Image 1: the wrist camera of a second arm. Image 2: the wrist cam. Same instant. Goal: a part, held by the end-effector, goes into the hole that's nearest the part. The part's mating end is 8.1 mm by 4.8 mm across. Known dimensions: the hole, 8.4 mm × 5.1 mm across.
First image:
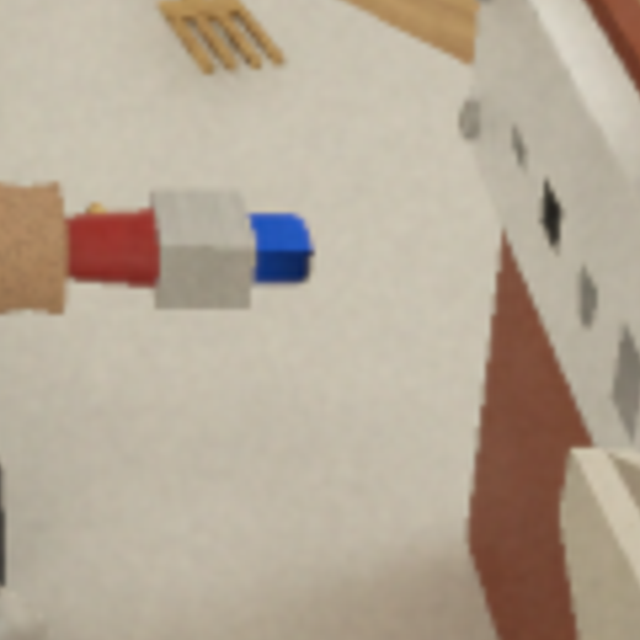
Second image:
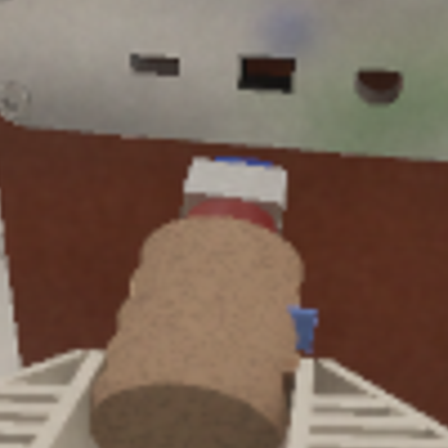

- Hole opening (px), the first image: [550, 216]
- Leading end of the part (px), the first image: [307, 249]
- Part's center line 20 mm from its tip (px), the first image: [134, 248]
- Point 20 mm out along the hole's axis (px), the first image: [376, 218]
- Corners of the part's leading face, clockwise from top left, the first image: [304, 219], [314, 249], [310, 279], [300, 248]
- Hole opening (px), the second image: [266, 74]
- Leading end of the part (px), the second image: [243, 171]
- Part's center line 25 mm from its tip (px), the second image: [225, 252]
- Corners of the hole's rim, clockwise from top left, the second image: [240, 56], [292, 61], [291, 91], [240, 87]
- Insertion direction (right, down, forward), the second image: [0.08, -0.58, 0.81]
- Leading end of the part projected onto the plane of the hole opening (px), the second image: [265, 97]
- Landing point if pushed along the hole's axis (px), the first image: [547, 245]

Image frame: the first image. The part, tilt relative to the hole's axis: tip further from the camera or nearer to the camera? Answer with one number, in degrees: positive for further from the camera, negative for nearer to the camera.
3

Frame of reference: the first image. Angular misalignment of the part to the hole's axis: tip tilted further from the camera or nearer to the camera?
Further

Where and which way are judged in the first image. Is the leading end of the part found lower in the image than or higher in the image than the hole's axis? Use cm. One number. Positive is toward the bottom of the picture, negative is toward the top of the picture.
0.3

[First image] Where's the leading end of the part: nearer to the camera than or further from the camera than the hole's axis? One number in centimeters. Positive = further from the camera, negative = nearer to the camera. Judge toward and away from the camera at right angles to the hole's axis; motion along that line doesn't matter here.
0.2

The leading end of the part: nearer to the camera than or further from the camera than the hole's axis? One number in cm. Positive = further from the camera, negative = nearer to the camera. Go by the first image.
0.2

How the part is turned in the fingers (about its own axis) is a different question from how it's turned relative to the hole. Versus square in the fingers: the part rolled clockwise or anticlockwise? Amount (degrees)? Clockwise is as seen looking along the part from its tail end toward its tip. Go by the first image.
Clockwise, 5 degrees

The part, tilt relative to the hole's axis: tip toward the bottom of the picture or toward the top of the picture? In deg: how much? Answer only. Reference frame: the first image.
Down, 1 degree
